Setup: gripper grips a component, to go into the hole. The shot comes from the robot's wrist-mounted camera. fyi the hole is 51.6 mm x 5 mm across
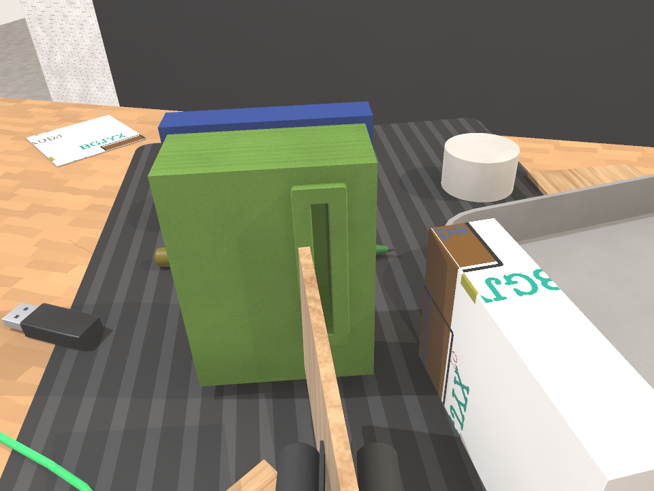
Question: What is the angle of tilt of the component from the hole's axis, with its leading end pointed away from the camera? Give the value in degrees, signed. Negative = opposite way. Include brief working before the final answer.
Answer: If it were straight, the component would be seen about 41° from end-on
It's seen about 47° from end-on
Its rear end leans 47 - 41 = 6° away from the camera, so its leading end points toward the camera
Final answer: -6

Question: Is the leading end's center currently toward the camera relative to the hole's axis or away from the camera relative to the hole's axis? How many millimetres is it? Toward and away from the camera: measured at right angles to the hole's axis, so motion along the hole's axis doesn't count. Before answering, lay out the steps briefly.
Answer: Leading end at (306, 311), hole at (323, 275)
Gap along the axis ≈ 15.6 mm
Pushed straight in, it lands at (305, 278)
Its miss has a component of 2.4 px away from the camera
Scale that way ≈ 2.5 px/mm
Offset = 2.4 / 2.5 = 1.0 mm
Final answer: 1.0 mm away

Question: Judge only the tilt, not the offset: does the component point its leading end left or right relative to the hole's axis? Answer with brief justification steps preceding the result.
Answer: Leading end at (306, 311)
50 mm back along its center line: (334, 473)
If it were straight, that would be at (313, 463)
The difference has a component of 20.3 px right
At about 4.53 px/mm, that's 20.3 / 4.53 = 4.5 mm
Its rear end leans asin(4.5 / 50) = 5° that way, so its leading end points left
Final answer: left

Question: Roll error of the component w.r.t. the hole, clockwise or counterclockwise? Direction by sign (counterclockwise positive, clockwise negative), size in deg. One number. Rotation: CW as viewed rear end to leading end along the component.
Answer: -1

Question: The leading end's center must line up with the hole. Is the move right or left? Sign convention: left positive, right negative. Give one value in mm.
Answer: -5.7

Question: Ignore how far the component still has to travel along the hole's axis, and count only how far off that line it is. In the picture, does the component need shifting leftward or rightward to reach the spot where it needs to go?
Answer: It needs shifting rightward.

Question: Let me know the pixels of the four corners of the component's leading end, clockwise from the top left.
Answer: (298, 247), (309, 246), (313, 363), (304, 365)

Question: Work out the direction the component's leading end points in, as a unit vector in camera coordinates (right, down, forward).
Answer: [-0.15, -0.63, 0.76]
